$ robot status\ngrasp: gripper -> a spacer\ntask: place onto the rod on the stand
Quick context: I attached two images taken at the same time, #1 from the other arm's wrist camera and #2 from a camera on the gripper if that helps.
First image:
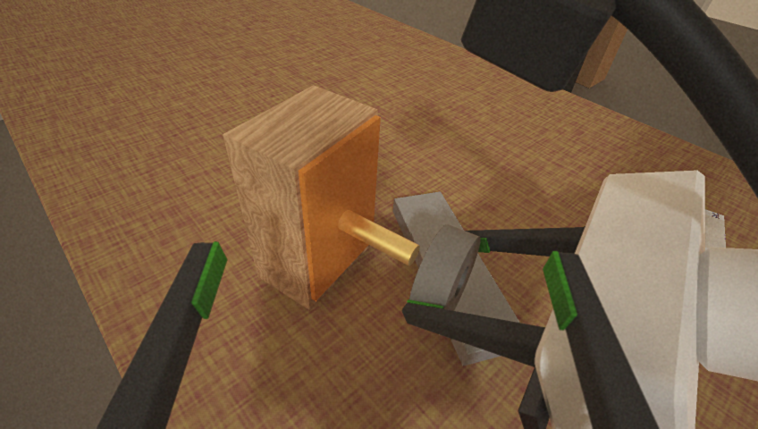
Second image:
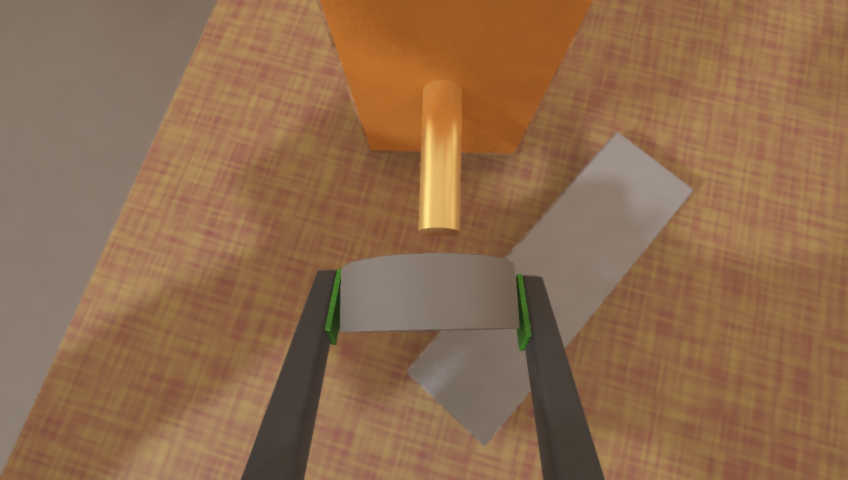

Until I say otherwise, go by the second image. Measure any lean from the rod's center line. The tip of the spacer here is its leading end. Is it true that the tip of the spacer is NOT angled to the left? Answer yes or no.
no
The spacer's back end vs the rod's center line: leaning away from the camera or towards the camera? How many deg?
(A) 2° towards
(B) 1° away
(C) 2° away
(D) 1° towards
A
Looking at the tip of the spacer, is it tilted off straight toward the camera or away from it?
Away
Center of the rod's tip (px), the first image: (414, 255)
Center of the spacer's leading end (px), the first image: (430, 268)
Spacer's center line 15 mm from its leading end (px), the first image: (455, 279)
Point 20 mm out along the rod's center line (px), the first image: (445, 271)
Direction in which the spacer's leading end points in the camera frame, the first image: [-0.86, -0.35, 0.36]
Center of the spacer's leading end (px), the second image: (427, 269)
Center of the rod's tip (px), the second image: (439, 232)
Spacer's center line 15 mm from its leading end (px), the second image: (429, 318)
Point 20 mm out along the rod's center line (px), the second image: (437, 295)
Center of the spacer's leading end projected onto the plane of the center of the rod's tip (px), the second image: (429, 231)
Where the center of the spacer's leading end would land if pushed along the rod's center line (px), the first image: (411, 258)
